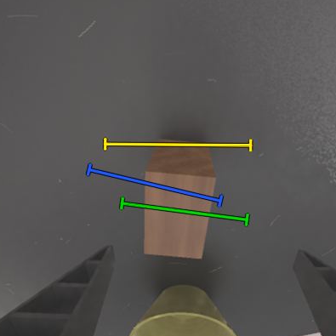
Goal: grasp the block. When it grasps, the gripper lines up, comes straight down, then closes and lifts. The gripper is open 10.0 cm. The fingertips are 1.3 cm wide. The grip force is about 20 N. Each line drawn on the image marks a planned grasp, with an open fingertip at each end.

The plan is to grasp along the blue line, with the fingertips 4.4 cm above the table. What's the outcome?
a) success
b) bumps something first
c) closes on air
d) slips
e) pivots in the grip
a
